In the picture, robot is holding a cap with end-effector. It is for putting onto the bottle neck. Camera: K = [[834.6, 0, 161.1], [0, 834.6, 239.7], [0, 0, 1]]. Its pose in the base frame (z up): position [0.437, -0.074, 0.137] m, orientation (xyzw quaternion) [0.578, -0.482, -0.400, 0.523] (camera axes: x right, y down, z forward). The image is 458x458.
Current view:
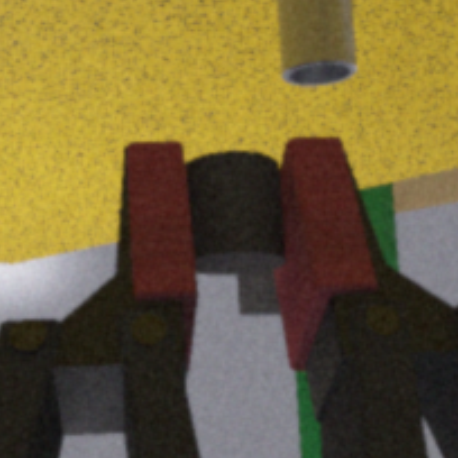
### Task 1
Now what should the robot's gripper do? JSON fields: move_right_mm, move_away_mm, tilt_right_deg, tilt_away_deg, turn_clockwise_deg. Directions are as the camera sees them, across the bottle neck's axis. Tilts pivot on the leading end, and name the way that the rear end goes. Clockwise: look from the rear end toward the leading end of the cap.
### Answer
{"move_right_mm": 14.9, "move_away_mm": -4.3, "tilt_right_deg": 0, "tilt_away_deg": 7, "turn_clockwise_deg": 0}

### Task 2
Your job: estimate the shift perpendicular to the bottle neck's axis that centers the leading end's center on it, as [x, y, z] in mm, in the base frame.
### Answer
[9.3, -12.3, 0.0]

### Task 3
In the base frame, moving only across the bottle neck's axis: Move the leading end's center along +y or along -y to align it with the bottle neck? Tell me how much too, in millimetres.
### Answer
-y, 12 mm

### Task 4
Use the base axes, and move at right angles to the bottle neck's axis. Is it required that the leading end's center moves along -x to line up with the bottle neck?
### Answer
no

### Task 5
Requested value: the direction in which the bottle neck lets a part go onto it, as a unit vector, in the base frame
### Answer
[0.00, 0.00, -1.00]

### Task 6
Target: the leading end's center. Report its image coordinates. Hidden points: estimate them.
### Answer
(229,167)

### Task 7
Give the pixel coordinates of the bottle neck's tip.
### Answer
(319,74)

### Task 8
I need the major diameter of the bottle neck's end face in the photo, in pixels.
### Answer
76 px

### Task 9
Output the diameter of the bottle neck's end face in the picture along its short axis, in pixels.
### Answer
24 px

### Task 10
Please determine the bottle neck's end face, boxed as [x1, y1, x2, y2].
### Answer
[281, 61, 357, 86]

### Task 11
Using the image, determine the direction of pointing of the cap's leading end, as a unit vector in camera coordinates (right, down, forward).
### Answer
[-0.03, -0.97, 0.26]

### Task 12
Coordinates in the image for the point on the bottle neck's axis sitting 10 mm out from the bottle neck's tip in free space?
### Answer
(323,137)

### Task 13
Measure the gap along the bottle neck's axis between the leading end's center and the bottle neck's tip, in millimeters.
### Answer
13 mm

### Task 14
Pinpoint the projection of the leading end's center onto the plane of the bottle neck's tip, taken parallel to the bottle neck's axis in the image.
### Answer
(225,91)
